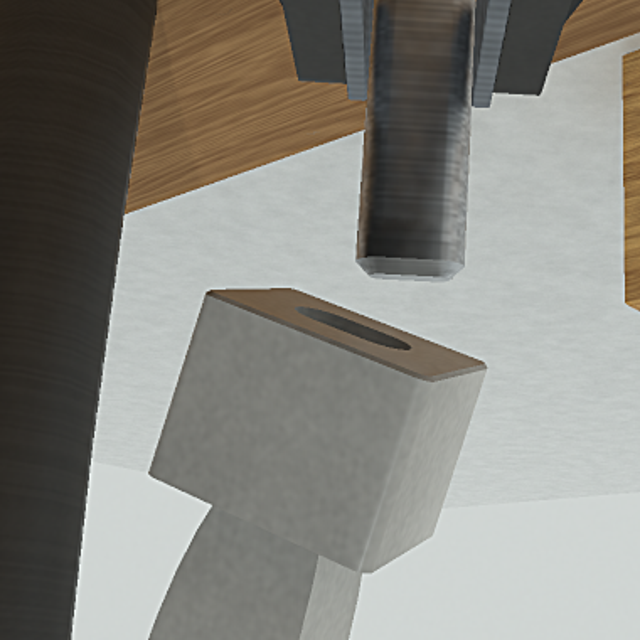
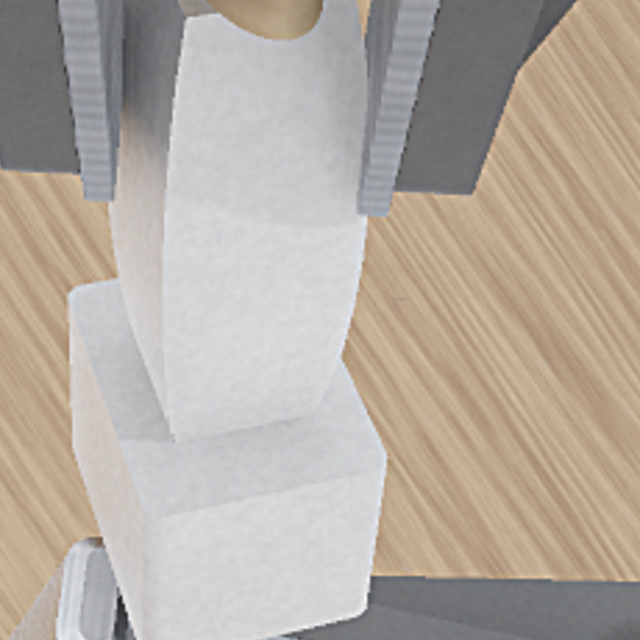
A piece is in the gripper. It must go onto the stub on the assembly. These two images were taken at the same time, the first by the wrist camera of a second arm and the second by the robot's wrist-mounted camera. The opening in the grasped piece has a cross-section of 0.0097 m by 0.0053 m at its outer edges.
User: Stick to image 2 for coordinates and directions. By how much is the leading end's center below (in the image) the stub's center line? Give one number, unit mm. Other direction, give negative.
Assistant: -3.6
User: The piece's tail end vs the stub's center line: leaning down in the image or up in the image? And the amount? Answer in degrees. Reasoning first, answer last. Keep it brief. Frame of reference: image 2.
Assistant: Leading end at (215, 526)
30 mm back along its center line: (232, 170)
If it were straight, that would be at (395, 311)
The difference has a component of 136.1 px up in the image
At about 16.56 px/mm, that's 136.1 / 16.56 = 8.2 mm
Its tail end leans asin(8.2 / 30) = 16° that way, so its leading end points down in the image
Answer: up, 16°
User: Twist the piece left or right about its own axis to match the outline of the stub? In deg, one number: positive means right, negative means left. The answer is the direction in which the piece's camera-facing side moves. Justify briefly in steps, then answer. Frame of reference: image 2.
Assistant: Across its leading end, its midline runs from (105, 550) to (321, 502)
Matched to the stub, that would run from (102, 520) to (327, 531)
So it's rolled about 19° right
Answer: -19
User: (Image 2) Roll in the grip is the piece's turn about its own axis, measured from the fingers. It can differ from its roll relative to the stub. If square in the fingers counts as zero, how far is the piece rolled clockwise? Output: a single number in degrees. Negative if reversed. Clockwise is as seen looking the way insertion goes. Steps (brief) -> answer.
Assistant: Across its leading end, its midline runs from (105, 550) to (321, 502)
Square in the fingers, that would run from (102, 520) to (327, 531)
So it's rolled about 19° counterclockwise
Answer: -19
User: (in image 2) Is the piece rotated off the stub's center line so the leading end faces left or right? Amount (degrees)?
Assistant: right, 16°
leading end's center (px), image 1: (353, 327)
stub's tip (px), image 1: (409, 278)
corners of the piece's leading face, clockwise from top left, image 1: (201, 288), (290, 286), (492, 364), (430, 379)
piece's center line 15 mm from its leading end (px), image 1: (292, 514)
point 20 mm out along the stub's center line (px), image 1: (394, 532)
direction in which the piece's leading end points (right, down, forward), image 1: [0.31, -0.95, -0.03]
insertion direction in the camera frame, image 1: [0.04, -0.97, 0.26]
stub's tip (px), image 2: (100, 594)
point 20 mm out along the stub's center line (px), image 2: (192, 474)
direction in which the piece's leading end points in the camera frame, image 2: [-0.05, 0.69, 0.72]
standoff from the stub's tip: 5.1 mm
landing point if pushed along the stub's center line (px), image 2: (191, 554)
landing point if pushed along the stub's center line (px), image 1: (357, 261)
